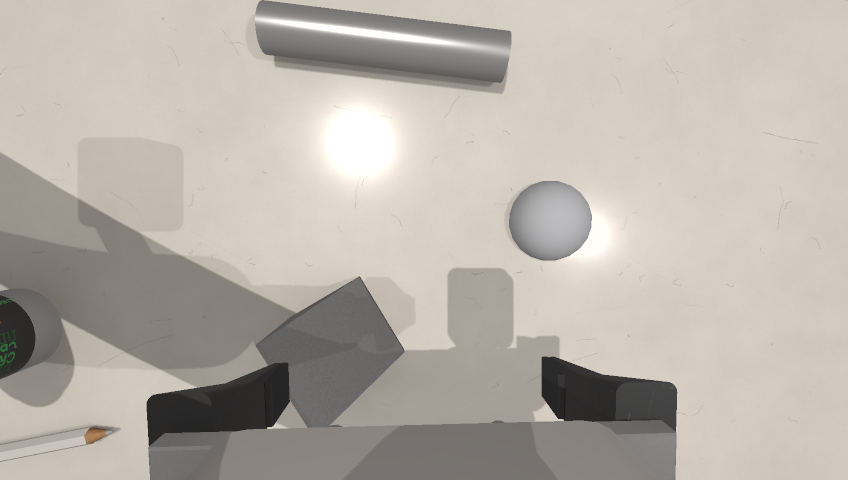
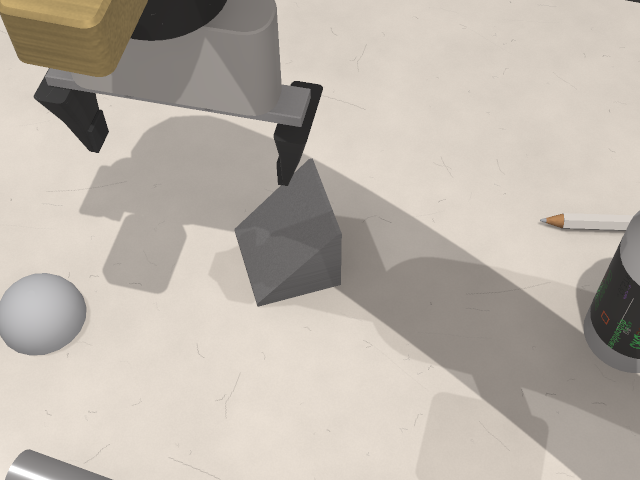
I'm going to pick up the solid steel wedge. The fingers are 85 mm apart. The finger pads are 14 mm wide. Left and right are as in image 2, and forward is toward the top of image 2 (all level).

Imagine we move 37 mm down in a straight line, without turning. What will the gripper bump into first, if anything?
Nothing
